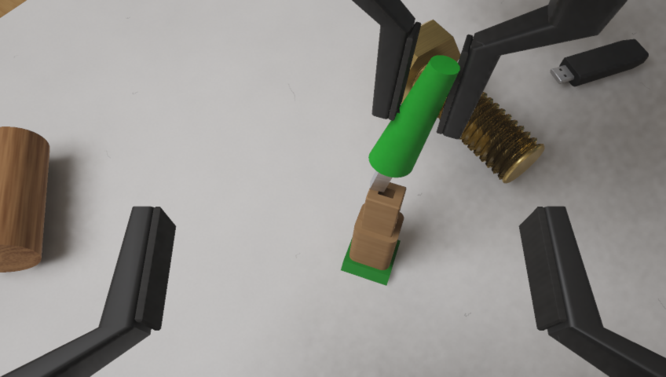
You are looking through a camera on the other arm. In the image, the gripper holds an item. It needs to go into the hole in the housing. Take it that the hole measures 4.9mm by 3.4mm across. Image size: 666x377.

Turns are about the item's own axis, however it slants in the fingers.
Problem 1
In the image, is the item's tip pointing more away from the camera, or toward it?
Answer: away

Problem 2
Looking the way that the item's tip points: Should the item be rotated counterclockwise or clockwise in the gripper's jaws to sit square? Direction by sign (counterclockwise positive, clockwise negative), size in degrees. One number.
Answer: -12.6
